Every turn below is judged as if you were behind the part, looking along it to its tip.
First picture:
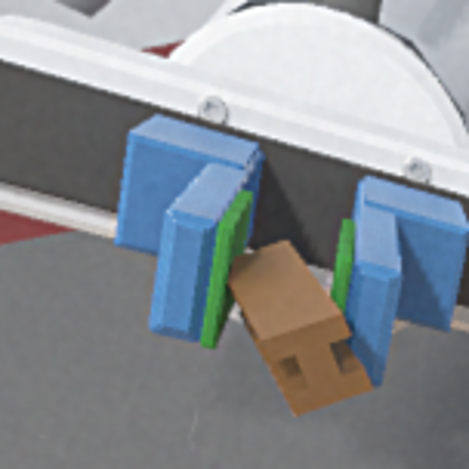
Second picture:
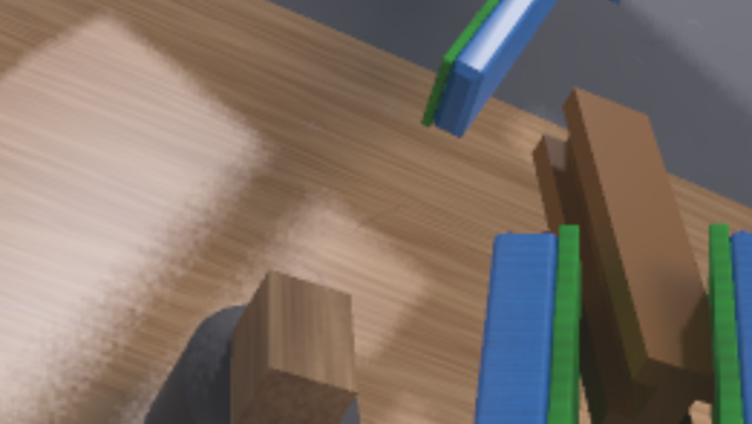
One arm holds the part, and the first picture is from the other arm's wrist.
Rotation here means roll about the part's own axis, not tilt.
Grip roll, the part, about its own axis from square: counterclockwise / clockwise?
Clockwise
